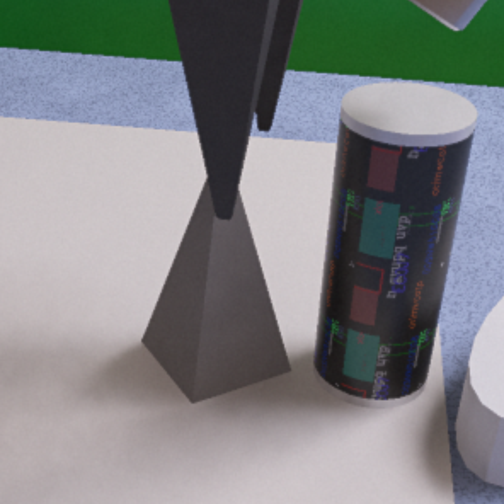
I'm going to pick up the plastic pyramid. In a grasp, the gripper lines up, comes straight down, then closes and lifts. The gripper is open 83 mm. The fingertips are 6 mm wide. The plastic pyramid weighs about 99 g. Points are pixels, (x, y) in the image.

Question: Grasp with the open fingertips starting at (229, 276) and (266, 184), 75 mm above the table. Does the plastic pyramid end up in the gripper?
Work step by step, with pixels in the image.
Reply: Way in: clear.
The fingers overlap it by 9 mm from their tips.
They meet a corner or a slope.
That's too steep for friction to hold.
Answer: No
